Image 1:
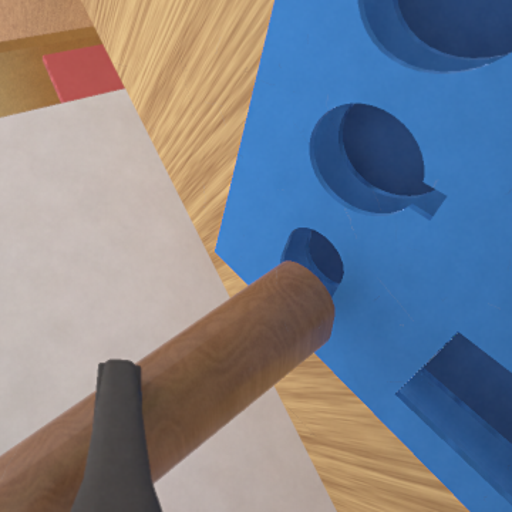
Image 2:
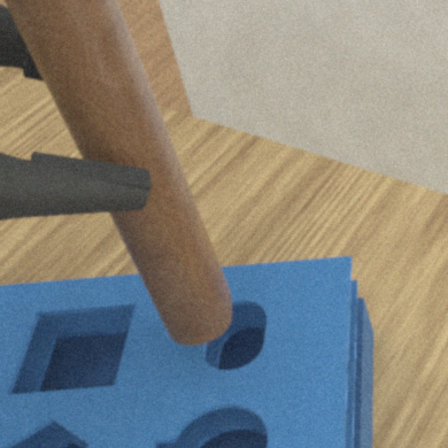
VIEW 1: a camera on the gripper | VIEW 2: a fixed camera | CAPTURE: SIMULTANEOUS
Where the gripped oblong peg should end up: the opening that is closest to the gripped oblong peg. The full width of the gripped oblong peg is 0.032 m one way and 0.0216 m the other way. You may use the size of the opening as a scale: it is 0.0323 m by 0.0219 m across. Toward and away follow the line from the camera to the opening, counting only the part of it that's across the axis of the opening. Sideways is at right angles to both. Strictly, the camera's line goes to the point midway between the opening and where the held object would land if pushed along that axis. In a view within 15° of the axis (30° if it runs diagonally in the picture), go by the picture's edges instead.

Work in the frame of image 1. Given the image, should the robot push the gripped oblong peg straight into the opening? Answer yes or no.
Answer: No. Swing the gripped oblong peg's tail end 2.3° toward the top of the picture and 6.0° to the near side, pivoting on its tip. Roll it 9.1° clockwise, as seen from its tail end. Shift the gripped oblong peg 7.9 mm toward the top of the picture and 2.7 mm to the far side. Then push it straight in.
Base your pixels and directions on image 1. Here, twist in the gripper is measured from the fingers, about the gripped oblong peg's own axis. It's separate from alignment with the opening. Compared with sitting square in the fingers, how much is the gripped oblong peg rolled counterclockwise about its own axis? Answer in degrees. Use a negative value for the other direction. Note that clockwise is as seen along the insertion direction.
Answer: -2.8
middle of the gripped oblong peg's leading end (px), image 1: (303, 302)
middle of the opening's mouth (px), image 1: (309, 267)
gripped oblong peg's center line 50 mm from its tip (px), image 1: (178, 396)
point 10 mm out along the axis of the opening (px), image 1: (289, 279)
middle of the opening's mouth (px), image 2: (235, 334)
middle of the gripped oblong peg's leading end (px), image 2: (200, 313)
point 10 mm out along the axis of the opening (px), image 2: (227, 316)
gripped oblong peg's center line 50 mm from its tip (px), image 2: (148, 193)
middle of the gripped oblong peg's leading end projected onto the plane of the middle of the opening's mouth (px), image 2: (212, 336)
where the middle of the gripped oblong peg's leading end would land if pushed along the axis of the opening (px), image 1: (329, 284)
